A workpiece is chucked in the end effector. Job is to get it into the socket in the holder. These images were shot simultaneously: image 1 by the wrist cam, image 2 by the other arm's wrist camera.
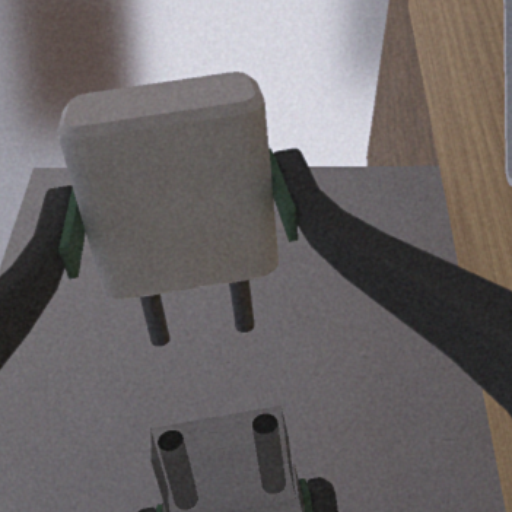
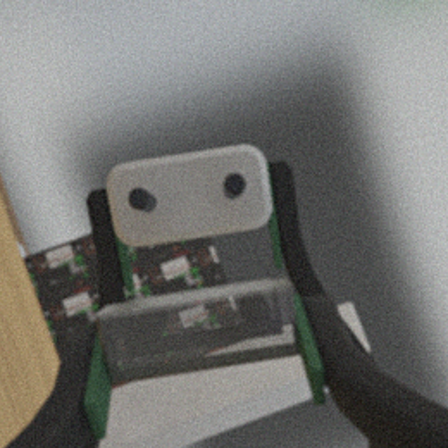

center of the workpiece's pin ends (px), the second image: (187, 191)
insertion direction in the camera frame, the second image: [0.05, 0.26, -0.97]
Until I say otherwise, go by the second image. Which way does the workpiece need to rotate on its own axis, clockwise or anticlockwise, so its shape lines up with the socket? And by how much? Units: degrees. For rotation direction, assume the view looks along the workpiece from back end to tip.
0°
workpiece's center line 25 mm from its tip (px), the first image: (186, 242)
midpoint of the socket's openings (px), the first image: (217, 432)
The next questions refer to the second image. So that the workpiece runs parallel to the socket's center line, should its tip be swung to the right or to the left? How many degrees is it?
1° left
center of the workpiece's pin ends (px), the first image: (203, 334)
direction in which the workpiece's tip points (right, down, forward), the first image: [0.11, 0.82, 0.56]
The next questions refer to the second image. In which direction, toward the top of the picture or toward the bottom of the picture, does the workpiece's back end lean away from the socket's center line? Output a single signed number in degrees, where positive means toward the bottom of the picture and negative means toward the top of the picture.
1
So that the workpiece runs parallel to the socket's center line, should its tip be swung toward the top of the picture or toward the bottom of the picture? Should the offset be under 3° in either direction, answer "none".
none
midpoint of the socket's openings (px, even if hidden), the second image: (203, 309)
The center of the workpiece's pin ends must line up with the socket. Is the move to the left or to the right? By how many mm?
3 mm right
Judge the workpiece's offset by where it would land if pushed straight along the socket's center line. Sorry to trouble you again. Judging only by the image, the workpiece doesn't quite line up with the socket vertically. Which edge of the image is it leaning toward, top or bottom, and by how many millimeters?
Top, 22 mm
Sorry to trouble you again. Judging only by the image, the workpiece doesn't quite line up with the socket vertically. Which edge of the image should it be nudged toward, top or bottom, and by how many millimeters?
Bottom, 22 mm
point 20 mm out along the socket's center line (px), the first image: (202, 358)
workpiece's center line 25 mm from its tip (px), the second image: (190, 197)
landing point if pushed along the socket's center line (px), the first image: (207, 355)
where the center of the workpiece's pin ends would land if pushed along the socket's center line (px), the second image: (185, 190)
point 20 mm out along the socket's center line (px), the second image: (205, 298)
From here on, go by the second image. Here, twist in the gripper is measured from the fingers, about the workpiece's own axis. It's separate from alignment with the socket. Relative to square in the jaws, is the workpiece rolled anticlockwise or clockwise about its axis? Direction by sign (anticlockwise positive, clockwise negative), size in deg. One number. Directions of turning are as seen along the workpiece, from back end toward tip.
0
